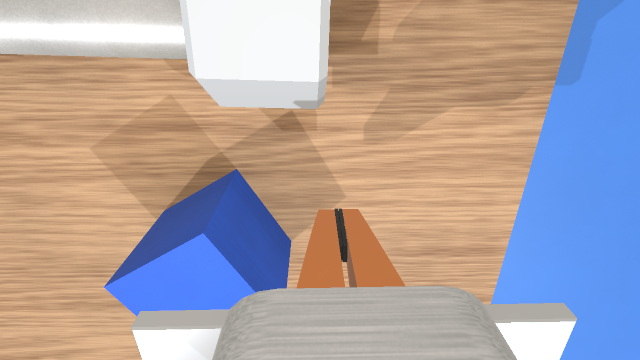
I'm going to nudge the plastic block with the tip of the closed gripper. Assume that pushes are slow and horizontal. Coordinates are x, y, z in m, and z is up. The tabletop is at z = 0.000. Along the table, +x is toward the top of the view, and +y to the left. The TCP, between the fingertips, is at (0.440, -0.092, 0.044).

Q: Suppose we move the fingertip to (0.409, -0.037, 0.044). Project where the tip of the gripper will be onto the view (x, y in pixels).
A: (216, 274)

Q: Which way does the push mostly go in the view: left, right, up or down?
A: left

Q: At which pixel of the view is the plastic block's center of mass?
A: (215, 259)

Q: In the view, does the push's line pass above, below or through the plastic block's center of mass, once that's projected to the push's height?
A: Through it

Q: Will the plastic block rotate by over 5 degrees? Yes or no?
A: No

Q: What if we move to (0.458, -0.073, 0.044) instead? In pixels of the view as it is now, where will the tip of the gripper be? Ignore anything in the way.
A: (291, 177)
